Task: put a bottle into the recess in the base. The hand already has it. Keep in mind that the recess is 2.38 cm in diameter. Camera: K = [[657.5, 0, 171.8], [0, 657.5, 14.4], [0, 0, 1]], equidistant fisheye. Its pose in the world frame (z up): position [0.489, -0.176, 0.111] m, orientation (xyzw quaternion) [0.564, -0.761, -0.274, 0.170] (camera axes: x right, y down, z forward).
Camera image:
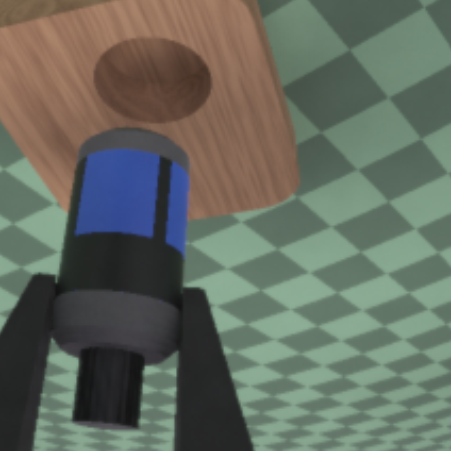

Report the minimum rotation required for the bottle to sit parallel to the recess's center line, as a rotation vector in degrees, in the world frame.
[4, 9, 0]
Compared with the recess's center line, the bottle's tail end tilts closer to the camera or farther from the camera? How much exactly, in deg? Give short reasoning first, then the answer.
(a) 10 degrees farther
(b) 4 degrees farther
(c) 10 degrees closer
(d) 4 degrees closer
If it were straight, the bottle would be seen about 50° from end-on
It's seen about 60° from end-on
Its tail end leans 60 - 50 = 10° farther from the camera, so its leading end points closer to the camera
Answer: a
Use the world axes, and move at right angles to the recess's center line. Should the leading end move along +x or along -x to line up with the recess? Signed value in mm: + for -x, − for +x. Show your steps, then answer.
Move right ≈ 1.8 mm, along [-0.41, -0.91, 0.00]
Move farther from the camera ≈ -3.4 mm, along [-0.91, 0.41, 0.00]
x: 1.8 × -0.41 + -3.4 × -0.91 = 2.4 mm
Answer: -2.4
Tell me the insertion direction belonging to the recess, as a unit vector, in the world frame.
[0.00, 0.00, -1.00]
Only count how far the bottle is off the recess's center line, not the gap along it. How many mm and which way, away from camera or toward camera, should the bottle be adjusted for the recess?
3.4 mm toward the camera.
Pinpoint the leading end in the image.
(135, 151)
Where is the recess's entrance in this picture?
(152, 82)
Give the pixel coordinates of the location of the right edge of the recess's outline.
(211, 89)
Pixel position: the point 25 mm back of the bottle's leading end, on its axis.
(121, 276)
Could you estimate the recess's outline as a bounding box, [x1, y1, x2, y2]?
[93, 37, 211, 122]
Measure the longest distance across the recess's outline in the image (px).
118
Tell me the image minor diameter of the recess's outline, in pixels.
86
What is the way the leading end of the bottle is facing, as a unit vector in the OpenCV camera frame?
[0.07, -0.74, 0.67]
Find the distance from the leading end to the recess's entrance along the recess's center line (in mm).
15.5
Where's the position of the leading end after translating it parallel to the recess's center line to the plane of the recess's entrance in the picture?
(141, 93)
